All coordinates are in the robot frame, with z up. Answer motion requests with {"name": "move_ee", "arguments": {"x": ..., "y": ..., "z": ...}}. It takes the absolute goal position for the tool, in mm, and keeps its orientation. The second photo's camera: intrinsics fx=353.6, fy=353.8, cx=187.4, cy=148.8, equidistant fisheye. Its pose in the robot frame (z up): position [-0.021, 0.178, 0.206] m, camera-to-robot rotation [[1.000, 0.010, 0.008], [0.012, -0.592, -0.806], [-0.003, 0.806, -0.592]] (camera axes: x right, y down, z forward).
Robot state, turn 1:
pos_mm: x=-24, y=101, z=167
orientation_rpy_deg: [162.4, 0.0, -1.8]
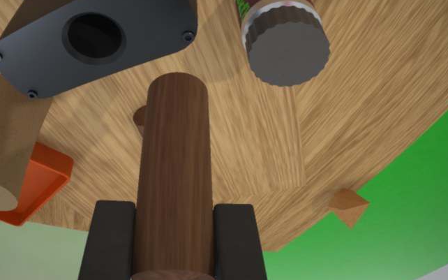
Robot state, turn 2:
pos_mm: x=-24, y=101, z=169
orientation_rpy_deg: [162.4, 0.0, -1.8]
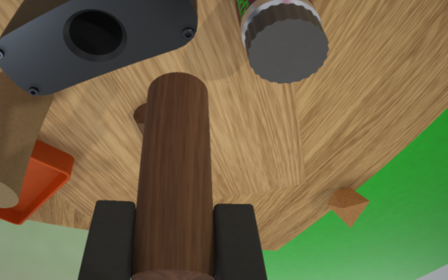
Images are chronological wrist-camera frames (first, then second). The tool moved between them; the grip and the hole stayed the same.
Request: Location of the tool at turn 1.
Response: x=-24, y=101, z=167
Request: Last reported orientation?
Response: [162.4, 0.0, -1.8]
